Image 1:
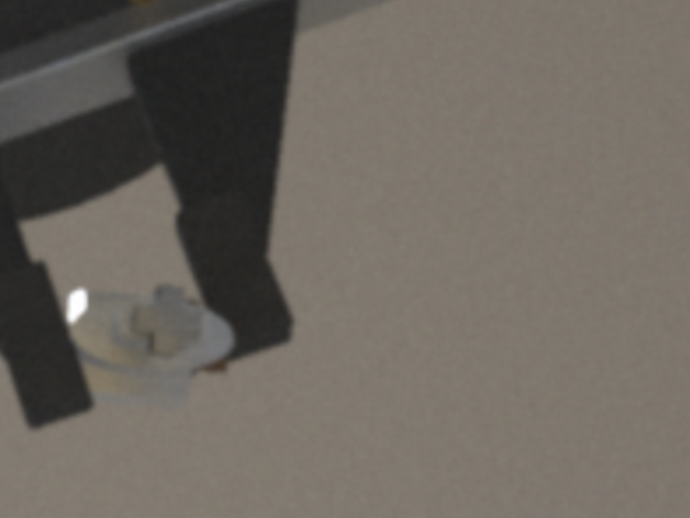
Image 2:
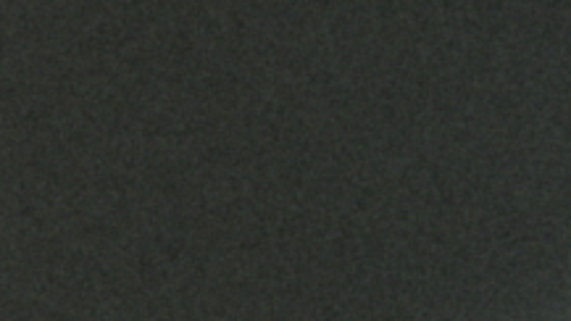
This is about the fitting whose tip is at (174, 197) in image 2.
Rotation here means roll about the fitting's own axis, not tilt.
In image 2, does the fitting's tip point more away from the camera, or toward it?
Away
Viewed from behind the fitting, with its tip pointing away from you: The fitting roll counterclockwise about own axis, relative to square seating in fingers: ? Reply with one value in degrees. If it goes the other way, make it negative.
24
